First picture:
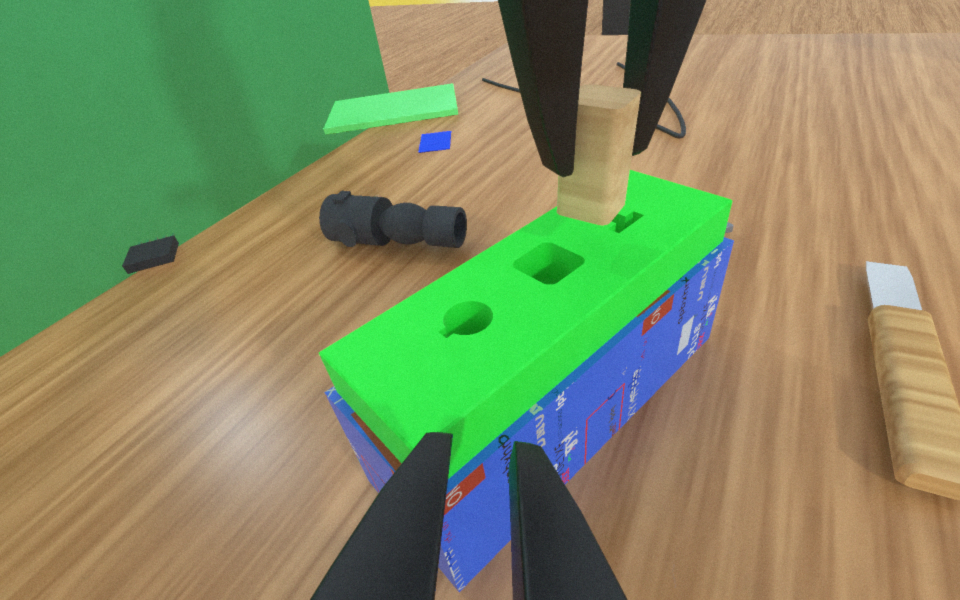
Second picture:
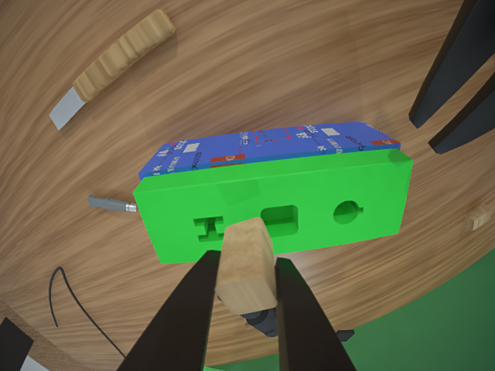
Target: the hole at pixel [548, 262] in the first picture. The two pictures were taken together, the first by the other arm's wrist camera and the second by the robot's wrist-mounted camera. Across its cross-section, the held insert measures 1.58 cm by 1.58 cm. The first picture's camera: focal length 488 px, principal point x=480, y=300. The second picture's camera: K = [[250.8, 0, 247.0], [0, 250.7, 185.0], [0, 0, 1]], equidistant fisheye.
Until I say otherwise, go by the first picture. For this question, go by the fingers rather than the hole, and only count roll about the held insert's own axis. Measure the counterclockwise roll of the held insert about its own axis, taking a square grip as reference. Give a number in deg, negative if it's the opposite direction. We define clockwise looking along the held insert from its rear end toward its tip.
29

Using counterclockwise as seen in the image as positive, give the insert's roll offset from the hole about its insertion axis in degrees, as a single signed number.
15

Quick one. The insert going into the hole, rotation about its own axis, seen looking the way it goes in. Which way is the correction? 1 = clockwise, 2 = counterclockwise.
1

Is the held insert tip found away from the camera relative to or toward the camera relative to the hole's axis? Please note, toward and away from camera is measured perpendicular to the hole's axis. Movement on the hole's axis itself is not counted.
Away

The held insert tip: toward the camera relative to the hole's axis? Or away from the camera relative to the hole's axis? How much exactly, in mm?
Away, 8.1 mm

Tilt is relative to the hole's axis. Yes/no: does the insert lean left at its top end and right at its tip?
no

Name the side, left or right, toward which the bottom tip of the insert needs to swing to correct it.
right

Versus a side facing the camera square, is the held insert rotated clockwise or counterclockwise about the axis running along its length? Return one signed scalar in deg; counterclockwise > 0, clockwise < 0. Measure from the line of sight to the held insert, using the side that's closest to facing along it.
-21

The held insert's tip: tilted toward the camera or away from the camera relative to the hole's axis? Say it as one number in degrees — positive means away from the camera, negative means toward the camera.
-1
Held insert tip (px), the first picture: x=590, y=207
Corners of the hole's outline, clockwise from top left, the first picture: x=508, y=264, x=546, y=240, x=589, y=259, x=550, y=287
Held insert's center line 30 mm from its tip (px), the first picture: x=601, y=100
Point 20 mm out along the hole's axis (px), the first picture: x=546, y=202
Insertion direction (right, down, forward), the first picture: [0.12, 0.76, 0.64]
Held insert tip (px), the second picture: x=249, y=237
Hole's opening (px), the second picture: x=280, y=222
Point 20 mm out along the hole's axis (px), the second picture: x=286, y=251
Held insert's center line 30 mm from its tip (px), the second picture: x=246, y=295
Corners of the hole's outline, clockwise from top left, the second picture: x=259, y=208, x=298, y=204, x=298, y=234, x=263, y=238
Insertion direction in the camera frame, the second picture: [-0.02, -0.45, 0.89]
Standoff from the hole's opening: 13.3 mm
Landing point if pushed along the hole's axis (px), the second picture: x=248, y=218
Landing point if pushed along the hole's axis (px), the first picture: x=589, y=246

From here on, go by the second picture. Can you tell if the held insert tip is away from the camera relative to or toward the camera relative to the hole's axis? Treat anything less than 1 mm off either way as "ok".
Toward
